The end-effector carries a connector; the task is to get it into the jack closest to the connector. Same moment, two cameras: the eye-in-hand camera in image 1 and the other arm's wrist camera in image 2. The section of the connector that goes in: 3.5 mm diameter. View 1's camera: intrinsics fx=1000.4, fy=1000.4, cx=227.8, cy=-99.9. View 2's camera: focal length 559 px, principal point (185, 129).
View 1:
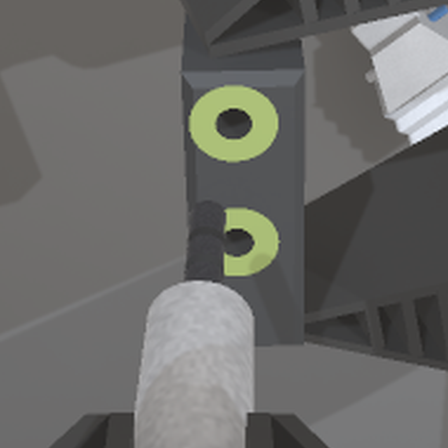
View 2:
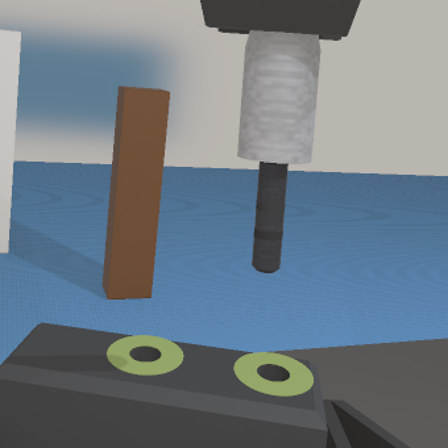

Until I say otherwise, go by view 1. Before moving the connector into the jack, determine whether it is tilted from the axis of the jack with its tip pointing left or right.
right

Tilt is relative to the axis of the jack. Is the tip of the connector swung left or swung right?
It's swung right.

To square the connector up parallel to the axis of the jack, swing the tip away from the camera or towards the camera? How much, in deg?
away, 1°

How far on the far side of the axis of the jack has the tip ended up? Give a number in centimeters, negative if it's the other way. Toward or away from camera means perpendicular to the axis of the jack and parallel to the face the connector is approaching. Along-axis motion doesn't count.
0.2

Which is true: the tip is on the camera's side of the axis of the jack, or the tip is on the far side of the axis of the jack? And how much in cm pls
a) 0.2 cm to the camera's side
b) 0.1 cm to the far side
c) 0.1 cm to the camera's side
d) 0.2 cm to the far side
d

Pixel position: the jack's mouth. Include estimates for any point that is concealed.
(233, 123)

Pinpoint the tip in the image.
(208, 211)

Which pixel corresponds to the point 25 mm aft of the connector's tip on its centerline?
(192, 436)

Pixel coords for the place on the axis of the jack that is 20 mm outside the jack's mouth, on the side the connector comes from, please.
(235, 252)

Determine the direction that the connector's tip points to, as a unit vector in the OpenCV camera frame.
[0.03, -0.38, 0.92]

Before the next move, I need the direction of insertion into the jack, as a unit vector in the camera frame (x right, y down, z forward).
[0.00, -0.37, 0.93]

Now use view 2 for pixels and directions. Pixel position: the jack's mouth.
(273, 372)

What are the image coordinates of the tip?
(265, 269)

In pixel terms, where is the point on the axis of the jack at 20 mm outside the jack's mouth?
(288, 212)

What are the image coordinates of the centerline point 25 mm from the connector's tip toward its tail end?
(281, 68)

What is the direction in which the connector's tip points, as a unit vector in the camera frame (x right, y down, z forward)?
[-0.06, 0.99, 0.08]

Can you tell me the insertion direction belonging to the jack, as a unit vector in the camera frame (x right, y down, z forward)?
[-0.07, 0.99, 0.11]

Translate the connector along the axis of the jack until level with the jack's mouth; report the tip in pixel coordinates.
(257, 359)

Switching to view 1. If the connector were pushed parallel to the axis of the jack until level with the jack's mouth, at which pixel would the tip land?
(210, 140)

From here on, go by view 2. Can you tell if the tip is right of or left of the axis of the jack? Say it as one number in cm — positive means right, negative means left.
-0.2
